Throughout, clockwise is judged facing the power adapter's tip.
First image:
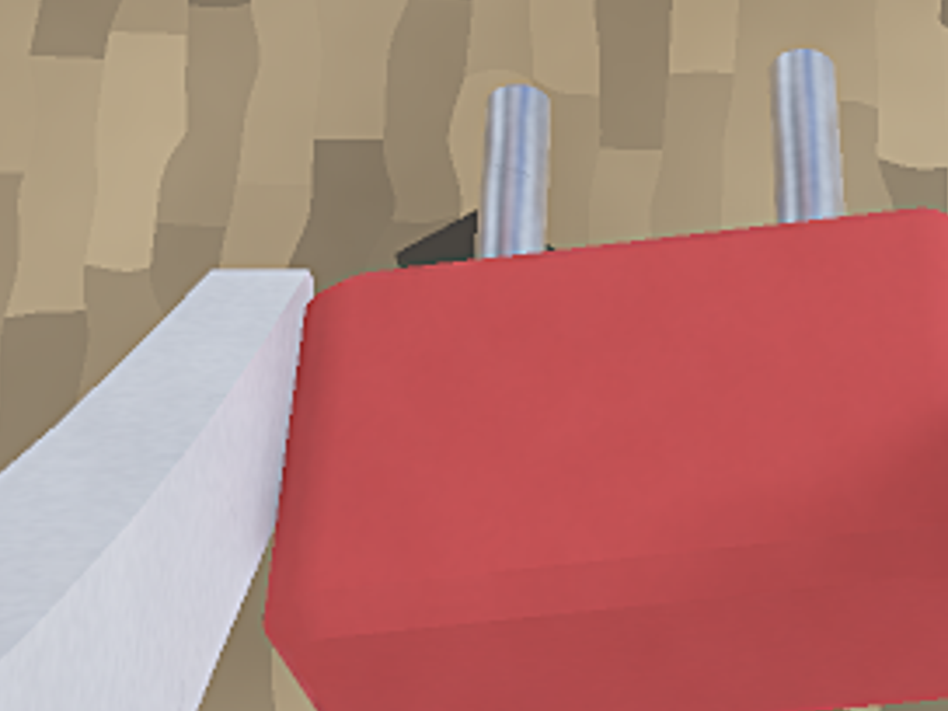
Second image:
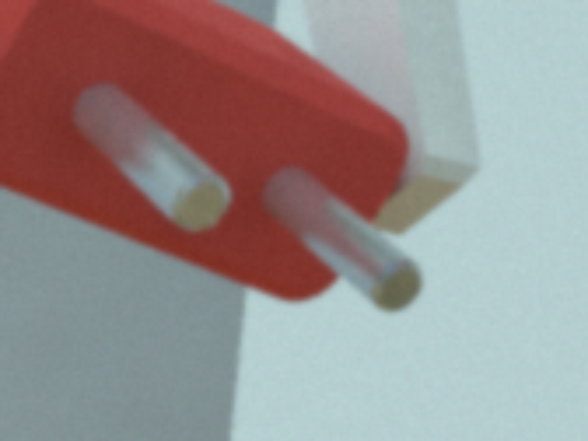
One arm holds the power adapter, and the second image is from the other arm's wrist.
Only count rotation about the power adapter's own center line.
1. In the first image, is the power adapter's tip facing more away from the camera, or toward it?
Away
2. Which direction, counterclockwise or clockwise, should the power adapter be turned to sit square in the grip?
Counterclockwise
